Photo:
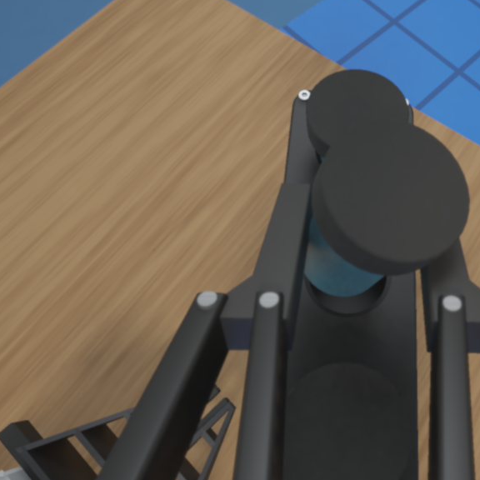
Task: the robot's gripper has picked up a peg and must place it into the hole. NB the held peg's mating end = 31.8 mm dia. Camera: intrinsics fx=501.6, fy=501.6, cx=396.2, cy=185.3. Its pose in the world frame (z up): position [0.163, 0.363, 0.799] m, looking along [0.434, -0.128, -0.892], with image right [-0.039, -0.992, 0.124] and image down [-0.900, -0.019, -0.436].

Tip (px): (342, 253)
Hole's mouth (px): (348, 273)
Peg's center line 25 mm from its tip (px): (362, 230)
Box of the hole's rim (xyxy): [309, 236, 387, 312]
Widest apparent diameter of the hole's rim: 78 px
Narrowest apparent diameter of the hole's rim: 76 px
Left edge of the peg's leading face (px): (299, 245)
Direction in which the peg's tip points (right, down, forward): [-0.35, 0.42, 0.84]
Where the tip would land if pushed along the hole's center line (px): (340, 273)

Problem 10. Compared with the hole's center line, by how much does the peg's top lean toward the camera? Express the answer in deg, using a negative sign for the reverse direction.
-1

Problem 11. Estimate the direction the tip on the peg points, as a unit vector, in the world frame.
[0.00, 0.23, -0.97]

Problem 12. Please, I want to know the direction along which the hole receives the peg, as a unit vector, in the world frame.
[0.00, 0.00, -1.00]

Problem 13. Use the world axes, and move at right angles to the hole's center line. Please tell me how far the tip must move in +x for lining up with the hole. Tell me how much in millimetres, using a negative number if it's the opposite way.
-0.1

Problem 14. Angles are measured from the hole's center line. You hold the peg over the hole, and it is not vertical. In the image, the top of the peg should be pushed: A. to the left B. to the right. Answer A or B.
A
